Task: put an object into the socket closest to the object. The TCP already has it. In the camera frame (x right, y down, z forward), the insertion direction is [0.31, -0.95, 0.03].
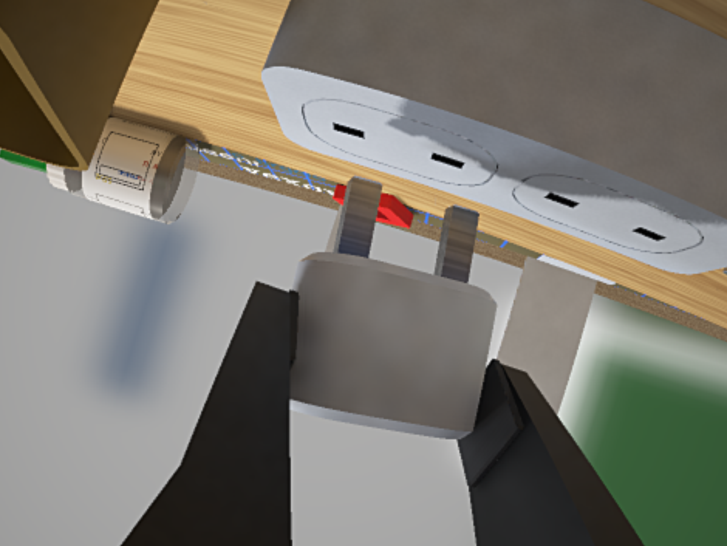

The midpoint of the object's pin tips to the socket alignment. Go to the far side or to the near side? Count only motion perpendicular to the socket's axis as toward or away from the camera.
far side
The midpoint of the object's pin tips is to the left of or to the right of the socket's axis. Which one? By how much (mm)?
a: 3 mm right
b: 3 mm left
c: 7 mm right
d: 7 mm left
c
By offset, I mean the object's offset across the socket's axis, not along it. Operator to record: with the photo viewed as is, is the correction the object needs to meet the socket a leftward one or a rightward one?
Leftward
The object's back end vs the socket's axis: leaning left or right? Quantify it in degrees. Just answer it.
7° right
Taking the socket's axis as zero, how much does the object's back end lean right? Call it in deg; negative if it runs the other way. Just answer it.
7
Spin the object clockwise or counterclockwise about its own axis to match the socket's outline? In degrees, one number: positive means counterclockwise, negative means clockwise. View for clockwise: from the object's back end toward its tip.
17
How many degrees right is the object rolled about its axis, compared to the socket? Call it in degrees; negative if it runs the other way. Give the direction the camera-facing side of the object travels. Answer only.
17
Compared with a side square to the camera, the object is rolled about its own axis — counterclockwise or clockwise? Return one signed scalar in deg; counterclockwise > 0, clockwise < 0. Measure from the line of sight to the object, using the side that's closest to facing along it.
-19
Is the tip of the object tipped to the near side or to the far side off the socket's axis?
far side
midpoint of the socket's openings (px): [398, 145]
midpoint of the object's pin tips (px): [415, 194]
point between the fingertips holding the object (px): [382, 359]
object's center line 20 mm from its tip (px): [397, 289]
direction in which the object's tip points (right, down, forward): [0.20, -0.98, 0.07]
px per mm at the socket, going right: 4.7
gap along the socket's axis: 10 mm
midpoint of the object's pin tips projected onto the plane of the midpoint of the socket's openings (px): [428, 151]
